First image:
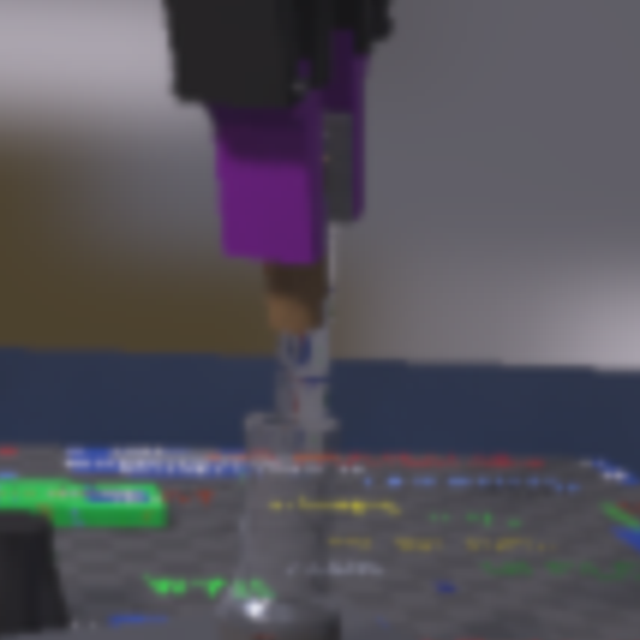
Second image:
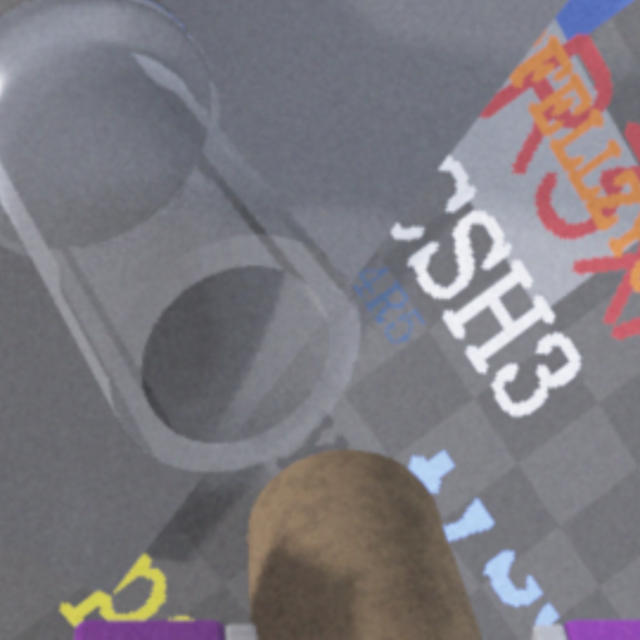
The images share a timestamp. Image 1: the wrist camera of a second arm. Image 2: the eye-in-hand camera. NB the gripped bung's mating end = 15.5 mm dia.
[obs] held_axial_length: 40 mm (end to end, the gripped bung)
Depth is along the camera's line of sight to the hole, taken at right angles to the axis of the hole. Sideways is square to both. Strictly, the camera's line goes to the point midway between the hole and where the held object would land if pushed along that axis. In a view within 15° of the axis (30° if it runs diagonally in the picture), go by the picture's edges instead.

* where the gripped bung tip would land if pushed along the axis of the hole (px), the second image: (228, 358)
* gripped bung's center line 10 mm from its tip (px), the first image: (296, 282)
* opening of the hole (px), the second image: (236, 355)
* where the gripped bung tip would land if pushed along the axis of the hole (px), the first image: (291, 421)
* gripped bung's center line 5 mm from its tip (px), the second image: (352, 577)
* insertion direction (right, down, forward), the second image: [-0.29, -0.31, 0.91]
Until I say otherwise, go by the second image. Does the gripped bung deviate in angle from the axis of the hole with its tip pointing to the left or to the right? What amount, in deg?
right, 14 degrees
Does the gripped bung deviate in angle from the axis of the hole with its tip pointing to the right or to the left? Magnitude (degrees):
right, 14 degrees
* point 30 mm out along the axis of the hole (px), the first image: (300, 296)
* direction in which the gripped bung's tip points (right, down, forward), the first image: [0.07, 0.92, 0.38]
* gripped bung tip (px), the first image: (298, 322)
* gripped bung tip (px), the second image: (344, 531)
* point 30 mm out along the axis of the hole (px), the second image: (389, 580)
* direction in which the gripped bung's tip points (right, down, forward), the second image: [0.00, -0.33, 0.94]
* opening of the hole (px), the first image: (292, 421)
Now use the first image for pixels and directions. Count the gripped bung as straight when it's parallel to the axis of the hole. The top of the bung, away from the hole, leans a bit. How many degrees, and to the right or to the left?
5° to the left
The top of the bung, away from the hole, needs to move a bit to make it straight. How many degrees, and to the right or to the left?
5° to the right
